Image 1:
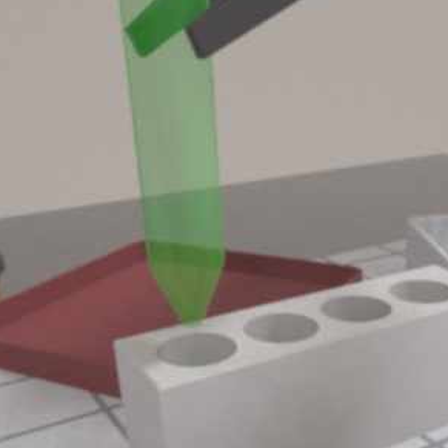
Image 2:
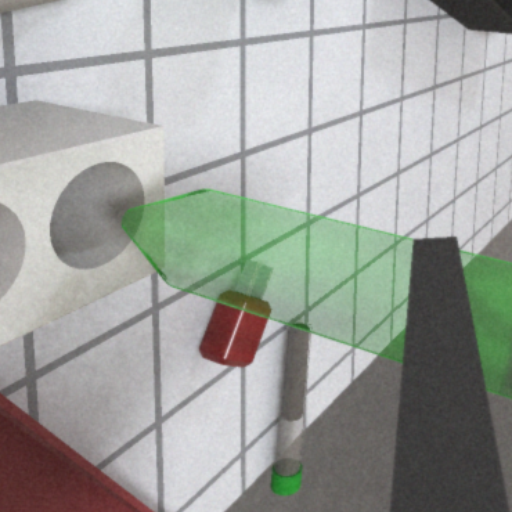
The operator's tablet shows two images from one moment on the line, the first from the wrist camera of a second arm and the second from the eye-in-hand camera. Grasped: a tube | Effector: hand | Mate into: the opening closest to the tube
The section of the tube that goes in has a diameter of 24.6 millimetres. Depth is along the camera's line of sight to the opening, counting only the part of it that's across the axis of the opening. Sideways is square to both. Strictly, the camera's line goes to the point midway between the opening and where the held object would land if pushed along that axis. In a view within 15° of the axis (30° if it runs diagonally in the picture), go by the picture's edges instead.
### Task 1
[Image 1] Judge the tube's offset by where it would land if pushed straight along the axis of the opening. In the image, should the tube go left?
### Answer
No

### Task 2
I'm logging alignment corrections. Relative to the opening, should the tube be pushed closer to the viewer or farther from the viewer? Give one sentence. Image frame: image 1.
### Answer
It should be pushed farther from the viewer.

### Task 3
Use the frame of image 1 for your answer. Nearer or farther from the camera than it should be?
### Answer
nearer

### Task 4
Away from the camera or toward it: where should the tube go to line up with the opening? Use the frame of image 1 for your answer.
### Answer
Away from it
